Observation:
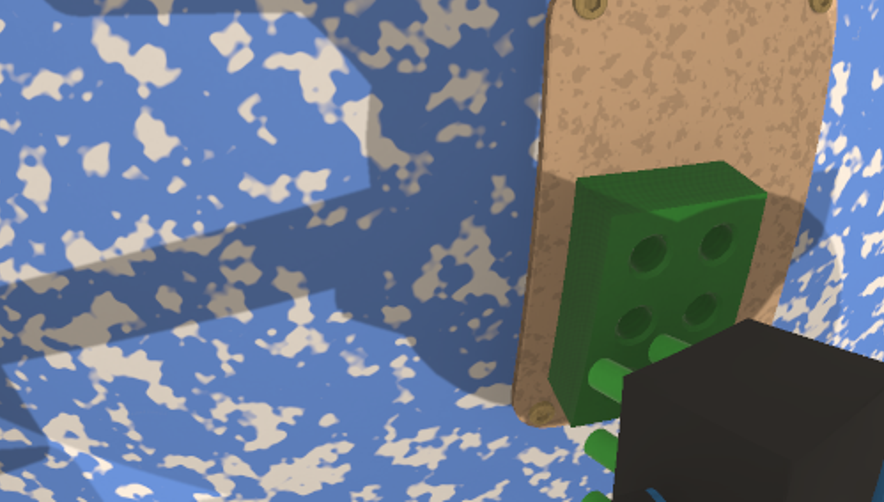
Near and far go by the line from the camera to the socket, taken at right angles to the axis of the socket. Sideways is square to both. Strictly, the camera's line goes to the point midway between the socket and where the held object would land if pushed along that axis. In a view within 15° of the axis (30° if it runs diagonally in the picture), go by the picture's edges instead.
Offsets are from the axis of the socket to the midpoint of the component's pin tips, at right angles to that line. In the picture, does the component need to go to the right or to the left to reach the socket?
It needs to go to the right.
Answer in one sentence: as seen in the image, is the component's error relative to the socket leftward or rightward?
Its error is leftward.
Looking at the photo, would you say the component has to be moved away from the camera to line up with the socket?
No
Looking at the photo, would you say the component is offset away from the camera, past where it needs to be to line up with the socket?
Yes
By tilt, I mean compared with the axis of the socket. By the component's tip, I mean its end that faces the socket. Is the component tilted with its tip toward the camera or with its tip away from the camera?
It's tilted 3° with its tip away from the camera.
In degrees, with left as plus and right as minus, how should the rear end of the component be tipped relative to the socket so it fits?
+21°
